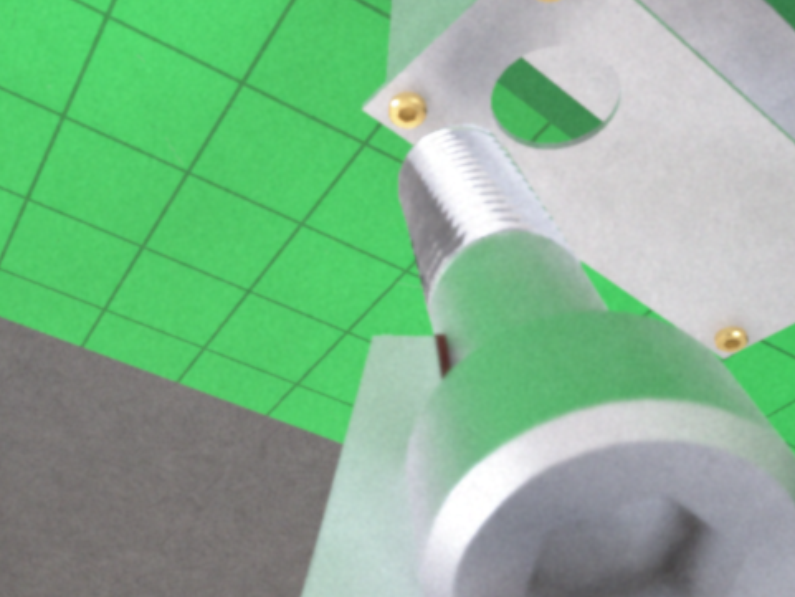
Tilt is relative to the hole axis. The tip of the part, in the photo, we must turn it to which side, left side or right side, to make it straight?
right
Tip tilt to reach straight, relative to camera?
22° toward the camera.
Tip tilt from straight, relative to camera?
22° away from the camera.
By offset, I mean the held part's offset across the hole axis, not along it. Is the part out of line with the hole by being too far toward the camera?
No
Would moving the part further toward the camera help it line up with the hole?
Yes
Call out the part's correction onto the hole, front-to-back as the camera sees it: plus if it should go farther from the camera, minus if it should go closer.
-5.8 mm
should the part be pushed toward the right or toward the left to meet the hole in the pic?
toward the right
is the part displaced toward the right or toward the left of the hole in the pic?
toward the left
